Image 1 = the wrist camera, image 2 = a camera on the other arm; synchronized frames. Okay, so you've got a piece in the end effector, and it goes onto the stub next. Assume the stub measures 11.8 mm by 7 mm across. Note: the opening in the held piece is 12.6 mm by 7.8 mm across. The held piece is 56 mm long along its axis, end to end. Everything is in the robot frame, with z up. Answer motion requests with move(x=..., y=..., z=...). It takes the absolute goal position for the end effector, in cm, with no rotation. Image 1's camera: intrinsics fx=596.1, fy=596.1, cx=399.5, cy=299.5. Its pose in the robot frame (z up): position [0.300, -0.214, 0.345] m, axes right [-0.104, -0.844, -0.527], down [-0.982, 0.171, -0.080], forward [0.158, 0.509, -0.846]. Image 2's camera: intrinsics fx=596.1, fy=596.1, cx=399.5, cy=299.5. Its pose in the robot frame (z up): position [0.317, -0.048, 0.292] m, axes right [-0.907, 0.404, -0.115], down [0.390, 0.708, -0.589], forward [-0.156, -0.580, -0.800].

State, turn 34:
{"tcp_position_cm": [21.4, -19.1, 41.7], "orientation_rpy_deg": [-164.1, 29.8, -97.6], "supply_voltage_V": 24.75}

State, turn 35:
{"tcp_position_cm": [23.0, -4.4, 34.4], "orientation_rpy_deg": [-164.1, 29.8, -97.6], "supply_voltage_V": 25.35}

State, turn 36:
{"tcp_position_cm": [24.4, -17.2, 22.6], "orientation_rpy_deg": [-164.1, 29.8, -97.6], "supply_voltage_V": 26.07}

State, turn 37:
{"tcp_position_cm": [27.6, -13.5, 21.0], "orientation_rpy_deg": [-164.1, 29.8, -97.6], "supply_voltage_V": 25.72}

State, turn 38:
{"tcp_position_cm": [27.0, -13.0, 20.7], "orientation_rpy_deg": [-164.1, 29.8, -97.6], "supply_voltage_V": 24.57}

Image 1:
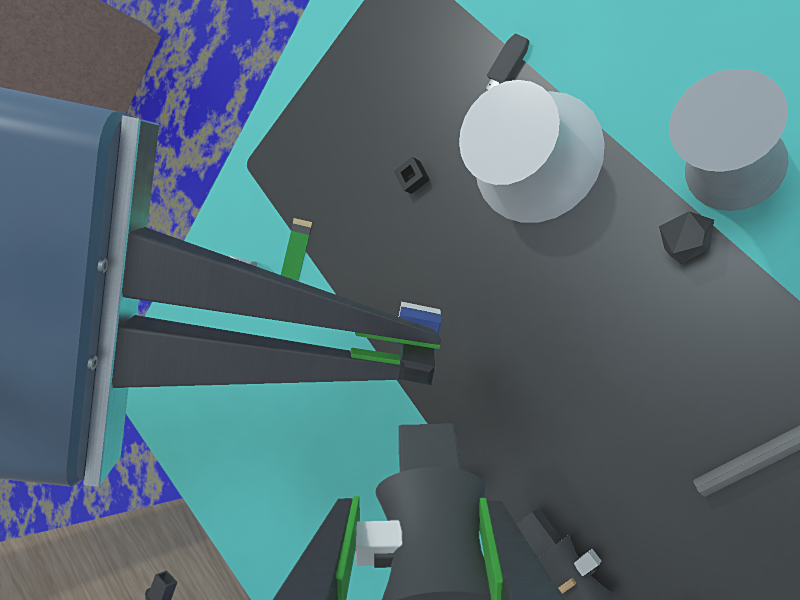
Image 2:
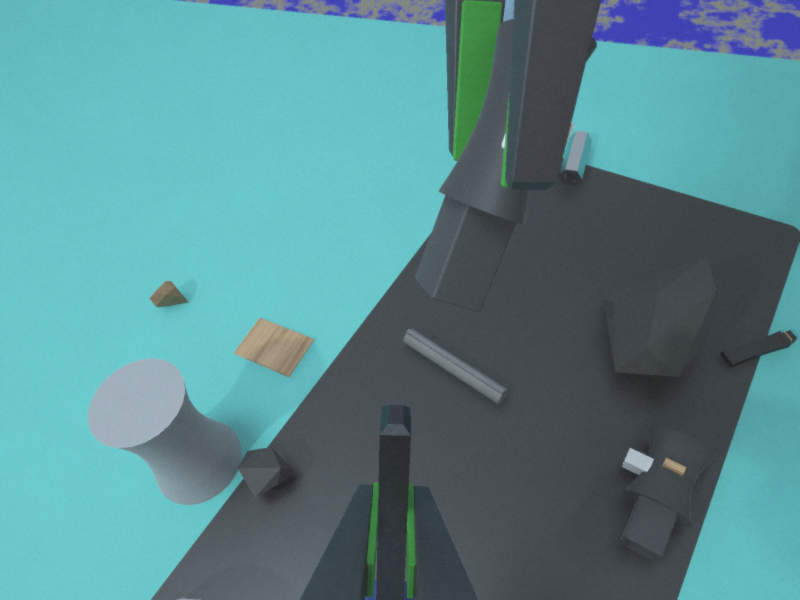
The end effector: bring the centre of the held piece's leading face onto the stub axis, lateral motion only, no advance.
move(x=28.1, y=-13.0, z=21.1)
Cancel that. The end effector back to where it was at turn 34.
move(x=21.4, y=-19.1, z=41.7)
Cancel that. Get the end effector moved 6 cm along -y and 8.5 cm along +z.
move(x=27.0, y=-19.0, z=29.2)
